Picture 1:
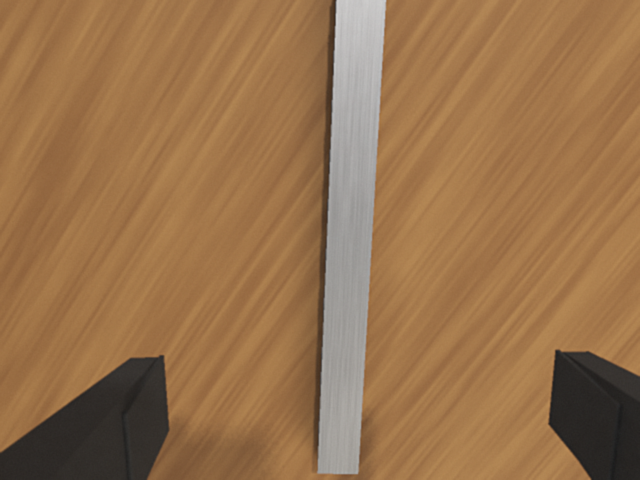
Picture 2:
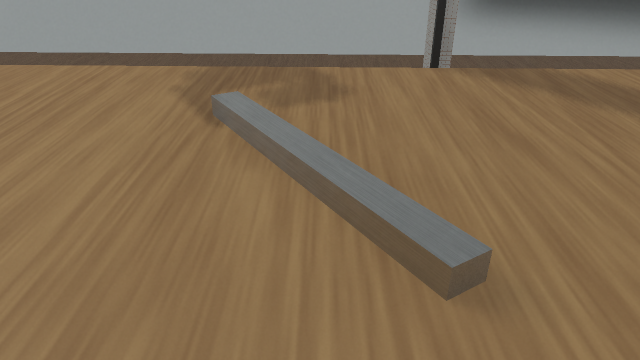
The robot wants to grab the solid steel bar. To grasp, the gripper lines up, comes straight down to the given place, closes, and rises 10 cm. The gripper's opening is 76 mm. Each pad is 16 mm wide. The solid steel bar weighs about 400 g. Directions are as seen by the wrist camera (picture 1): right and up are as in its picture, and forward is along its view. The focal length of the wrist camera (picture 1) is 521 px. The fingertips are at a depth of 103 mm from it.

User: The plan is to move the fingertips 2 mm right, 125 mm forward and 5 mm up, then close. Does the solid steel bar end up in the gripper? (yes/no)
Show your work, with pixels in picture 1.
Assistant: Open fingertips: [256, 297] and [429, 295]
Their height above the table: 6 mm
Way in: clear.
The fingers overlap it by 7 mm from their tips.
Width at the pads: 18 mm
Once gripped, the pads press on it head-on.
Weight: about 400 g
Center of mass: [347, 248], 22 mm horizontally from the middle of where it's gripped
The pads can hold that.
Answer: yes
